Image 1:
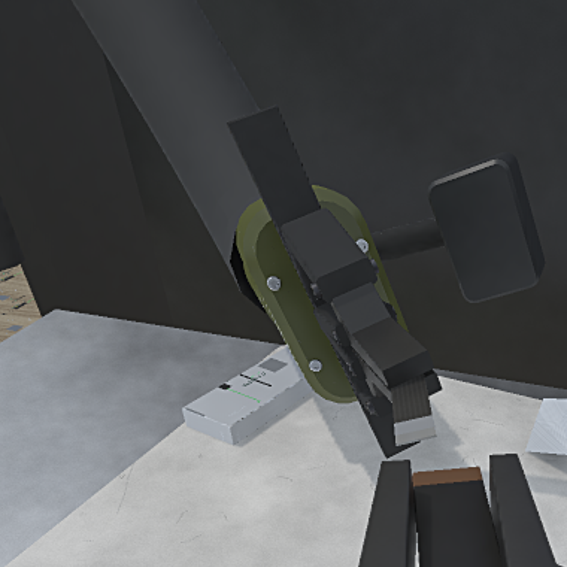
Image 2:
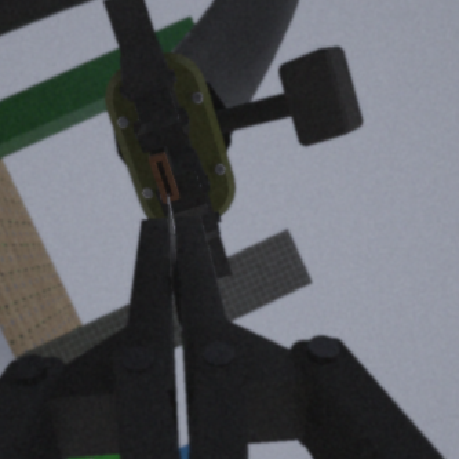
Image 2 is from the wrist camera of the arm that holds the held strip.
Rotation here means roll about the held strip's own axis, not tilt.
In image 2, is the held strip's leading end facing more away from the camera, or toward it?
away
